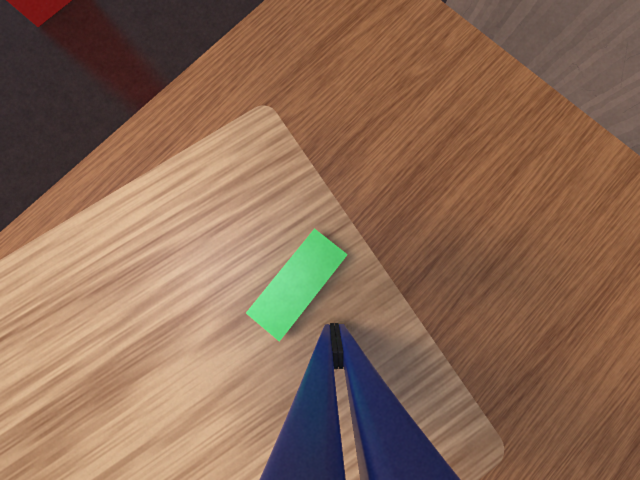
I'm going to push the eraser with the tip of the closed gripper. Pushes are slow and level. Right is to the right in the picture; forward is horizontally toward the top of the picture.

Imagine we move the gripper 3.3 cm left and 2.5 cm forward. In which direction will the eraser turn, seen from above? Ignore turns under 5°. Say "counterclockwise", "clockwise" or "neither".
clockwise

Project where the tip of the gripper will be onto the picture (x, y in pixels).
(274, 282)

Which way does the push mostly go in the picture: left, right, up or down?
left

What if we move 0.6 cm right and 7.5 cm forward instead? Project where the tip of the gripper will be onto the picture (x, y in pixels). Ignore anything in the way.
(344, 194)

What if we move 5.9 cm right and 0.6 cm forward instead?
(443, 317)
